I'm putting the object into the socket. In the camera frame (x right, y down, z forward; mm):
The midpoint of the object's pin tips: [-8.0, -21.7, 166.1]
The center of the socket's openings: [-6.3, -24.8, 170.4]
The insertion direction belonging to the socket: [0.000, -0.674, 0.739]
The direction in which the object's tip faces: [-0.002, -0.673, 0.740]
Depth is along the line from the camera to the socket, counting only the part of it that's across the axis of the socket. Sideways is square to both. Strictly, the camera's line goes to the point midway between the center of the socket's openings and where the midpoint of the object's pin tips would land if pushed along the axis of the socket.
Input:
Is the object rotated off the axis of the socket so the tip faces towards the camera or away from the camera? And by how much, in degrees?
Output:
0.1° away
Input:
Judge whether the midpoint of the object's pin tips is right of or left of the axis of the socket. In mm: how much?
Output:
1.7 mm left
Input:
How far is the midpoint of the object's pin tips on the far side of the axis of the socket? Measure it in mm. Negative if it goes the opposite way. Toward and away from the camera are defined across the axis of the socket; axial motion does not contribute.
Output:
-0.5
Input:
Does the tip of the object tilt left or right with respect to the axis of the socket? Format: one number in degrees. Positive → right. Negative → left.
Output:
-0.1
